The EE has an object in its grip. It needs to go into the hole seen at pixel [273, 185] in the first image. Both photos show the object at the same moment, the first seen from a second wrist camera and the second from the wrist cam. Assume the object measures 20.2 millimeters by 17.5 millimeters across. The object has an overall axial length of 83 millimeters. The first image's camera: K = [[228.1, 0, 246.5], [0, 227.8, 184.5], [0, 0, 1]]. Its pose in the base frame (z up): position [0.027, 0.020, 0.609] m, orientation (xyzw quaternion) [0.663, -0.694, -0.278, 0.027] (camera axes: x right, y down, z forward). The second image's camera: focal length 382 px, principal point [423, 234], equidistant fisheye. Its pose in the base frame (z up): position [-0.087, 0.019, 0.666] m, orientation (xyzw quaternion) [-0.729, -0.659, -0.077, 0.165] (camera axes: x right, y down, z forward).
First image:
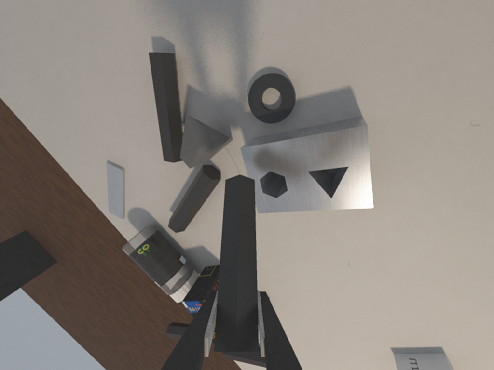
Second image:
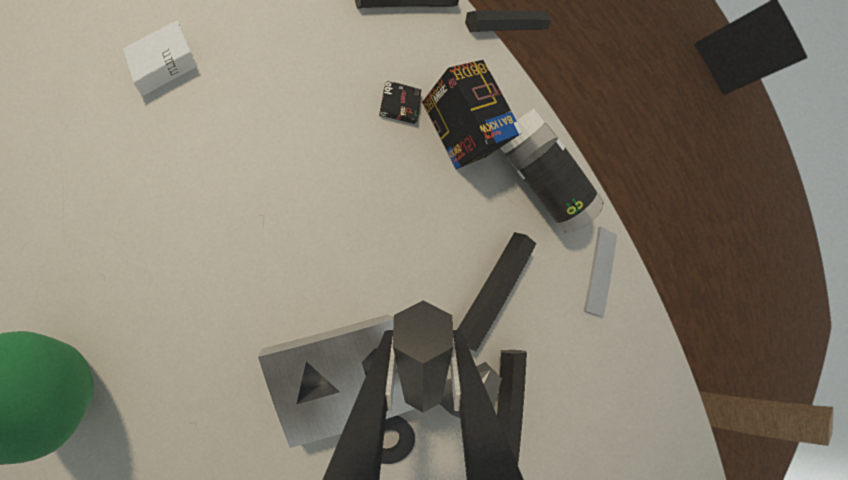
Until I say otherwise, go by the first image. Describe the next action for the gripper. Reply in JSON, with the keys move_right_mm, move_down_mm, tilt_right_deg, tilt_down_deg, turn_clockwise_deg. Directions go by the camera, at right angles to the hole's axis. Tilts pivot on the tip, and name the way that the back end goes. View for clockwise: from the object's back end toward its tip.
{"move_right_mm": 15.3, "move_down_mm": 9.6, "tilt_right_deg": -17, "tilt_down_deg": -28, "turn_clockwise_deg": -20}
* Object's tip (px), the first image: [240, 184]
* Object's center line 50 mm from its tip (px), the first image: [238, 268]
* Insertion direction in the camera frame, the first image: [0.33, -0.42, 0.84]
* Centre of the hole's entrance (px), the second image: [380, 366]
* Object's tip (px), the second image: [423, 393]
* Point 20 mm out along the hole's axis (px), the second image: [389, 374]
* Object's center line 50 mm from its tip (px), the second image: [423, 363]
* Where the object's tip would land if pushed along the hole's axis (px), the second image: [408, 381]
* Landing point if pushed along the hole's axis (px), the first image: [252, 169]
